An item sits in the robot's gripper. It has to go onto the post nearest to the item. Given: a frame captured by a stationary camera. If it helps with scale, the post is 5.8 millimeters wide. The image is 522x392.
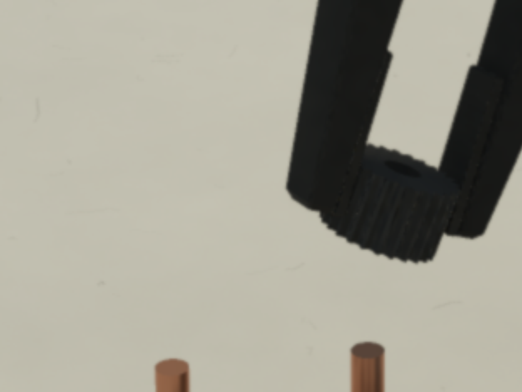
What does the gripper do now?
Swing the item's top 20° left and 9° toward the camera, pivoting on its leading end. Shift the item 1.5 mm left and 1.0 mm toward the camera. Then push it straight on.
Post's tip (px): [367, 350]
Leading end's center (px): [376, 235]
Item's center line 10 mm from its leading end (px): [397, 181]
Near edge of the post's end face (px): [367, 358]
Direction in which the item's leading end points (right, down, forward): [-0.36, 0.90, 0.24]
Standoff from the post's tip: 21.2 mm
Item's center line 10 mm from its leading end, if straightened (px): [377, 181]
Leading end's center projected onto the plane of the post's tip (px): [376, 347]
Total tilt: 22°
